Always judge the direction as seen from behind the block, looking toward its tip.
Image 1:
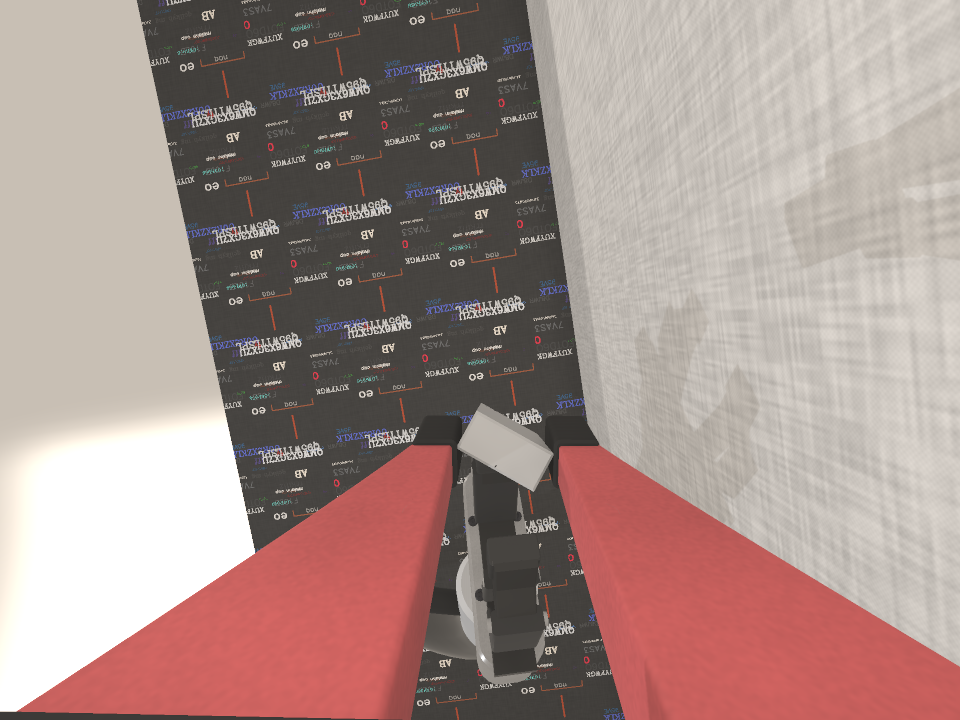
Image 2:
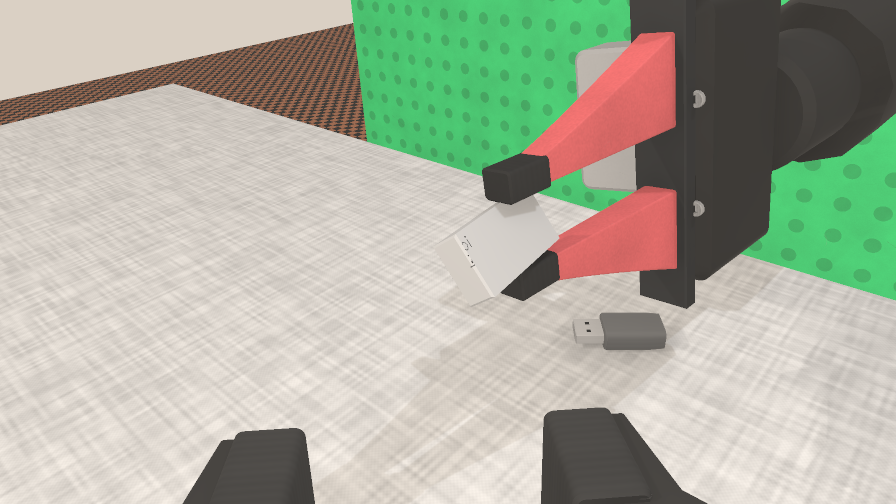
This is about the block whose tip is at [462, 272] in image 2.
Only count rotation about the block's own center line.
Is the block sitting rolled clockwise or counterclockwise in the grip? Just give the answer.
Clockwise
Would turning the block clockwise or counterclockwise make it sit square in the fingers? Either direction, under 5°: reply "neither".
Counterclockwise
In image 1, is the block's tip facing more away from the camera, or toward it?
Away
